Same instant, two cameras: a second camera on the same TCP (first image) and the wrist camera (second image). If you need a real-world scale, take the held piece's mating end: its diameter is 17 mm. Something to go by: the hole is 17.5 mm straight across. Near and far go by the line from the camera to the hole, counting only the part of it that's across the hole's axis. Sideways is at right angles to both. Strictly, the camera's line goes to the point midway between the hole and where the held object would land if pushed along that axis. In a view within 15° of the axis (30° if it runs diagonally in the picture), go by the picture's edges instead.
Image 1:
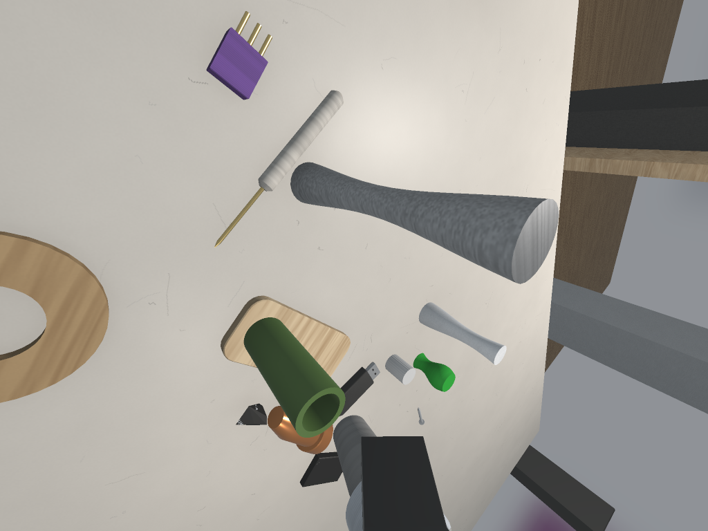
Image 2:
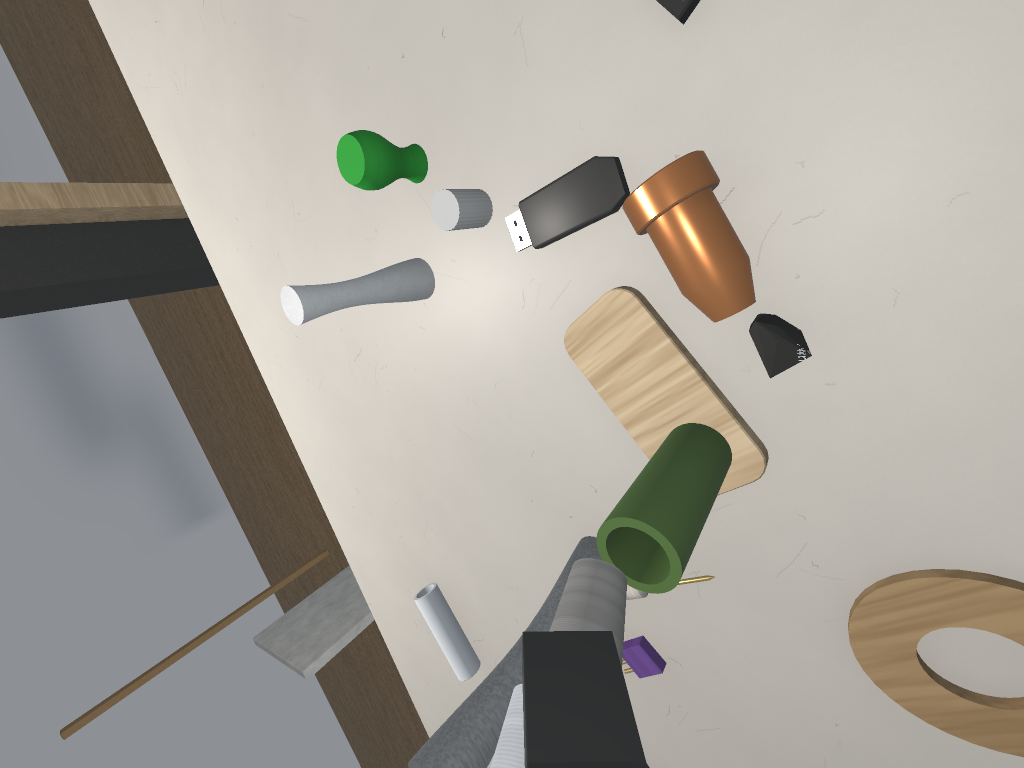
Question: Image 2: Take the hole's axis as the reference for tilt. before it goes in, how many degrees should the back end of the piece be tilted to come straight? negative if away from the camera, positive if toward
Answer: +9°

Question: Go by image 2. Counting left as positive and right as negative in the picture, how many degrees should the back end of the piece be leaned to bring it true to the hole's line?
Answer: 18°

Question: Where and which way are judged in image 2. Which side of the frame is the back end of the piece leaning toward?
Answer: Right

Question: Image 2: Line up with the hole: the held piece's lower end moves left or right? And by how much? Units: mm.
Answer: Right, 5.1 mm

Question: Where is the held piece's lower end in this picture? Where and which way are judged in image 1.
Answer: (350, 431)

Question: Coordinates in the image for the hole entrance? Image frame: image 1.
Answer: (321, 412)

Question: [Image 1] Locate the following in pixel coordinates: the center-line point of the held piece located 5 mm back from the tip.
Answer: (354, 440)

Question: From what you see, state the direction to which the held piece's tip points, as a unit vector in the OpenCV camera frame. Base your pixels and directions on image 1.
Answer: [-0.35, -0.16, 0.92]

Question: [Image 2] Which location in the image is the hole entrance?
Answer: (636, 555)

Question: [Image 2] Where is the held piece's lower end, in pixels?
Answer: (599, 574)

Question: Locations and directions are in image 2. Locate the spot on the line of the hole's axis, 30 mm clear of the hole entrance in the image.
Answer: (584, 644)

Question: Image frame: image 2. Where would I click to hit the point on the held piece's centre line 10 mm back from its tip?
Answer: (591, 614)

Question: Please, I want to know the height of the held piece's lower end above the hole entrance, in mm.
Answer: 12.6 mm

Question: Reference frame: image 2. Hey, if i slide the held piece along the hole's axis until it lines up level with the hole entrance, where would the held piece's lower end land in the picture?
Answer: (619, 543)

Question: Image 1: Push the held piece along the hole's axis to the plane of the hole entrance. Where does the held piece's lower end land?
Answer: (332, 408)

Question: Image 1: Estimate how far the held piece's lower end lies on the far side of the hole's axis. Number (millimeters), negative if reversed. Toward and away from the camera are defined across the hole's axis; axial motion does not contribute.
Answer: 3.2

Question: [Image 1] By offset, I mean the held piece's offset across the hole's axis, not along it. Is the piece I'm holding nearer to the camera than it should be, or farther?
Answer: It's farther than it should be.
